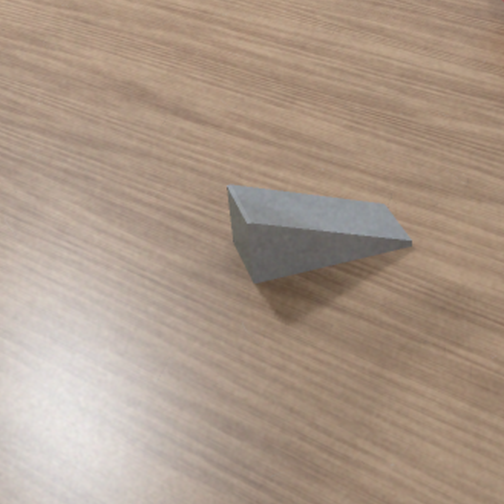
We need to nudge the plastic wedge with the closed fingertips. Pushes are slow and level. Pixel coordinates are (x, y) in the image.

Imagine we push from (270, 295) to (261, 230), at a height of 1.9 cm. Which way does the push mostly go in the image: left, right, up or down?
up

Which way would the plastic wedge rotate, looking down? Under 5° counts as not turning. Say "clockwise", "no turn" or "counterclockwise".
clockwise
